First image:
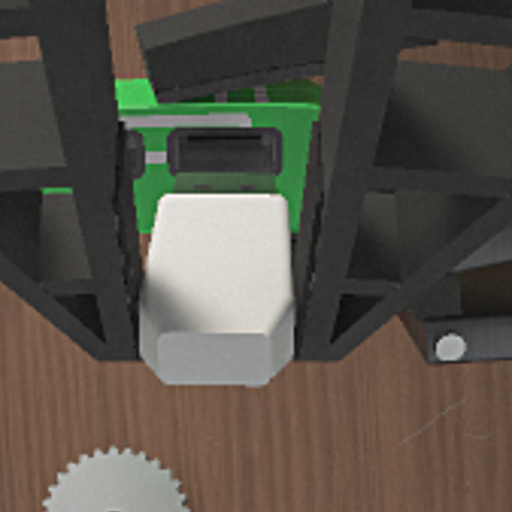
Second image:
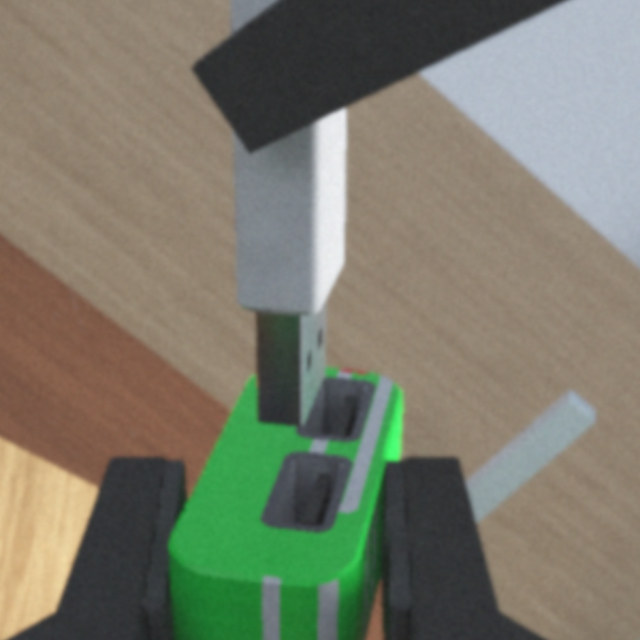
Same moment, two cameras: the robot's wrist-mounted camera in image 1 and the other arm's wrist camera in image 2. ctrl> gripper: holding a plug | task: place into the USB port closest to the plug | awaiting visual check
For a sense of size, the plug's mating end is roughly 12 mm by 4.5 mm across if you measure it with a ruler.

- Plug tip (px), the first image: [225, 188]
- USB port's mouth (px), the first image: [225, 152]
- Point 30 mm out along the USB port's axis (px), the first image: [227, 230]
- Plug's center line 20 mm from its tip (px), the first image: [221, 249]
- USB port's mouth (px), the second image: [308, 490]
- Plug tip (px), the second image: [292, 399]
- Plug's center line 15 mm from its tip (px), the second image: [292, 256]
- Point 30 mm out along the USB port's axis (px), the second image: [312, 214]
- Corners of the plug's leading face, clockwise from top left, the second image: [283, 371], [326, 375], [302, 428], [256, 424]
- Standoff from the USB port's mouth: 10 mm
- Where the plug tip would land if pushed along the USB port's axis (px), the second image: [291, 488]
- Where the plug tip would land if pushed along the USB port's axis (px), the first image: [225, 164]
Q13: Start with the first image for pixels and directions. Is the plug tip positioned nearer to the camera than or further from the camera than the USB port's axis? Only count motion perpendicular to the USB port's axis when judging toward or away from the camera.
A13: Further
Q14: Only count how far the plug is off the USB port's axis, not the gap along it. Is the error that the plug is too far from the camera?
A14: Yes
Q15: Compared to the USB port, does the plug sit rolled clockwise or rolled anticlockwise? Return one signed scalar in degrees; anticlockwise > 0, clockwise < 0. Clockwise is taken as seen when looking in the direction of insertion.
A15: -0.8
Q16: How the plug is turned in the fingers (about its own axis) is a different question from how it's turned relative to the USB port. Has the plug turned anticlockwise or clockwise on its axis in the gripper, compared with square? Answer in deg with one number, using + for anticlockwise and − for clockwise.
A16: 0.0
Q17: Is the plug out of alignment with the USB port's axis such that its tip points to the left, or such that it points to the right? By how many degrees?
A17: 1.7° right
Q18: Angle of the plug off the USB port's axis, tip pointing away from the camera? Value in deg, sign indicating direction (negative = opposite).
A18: -0.9
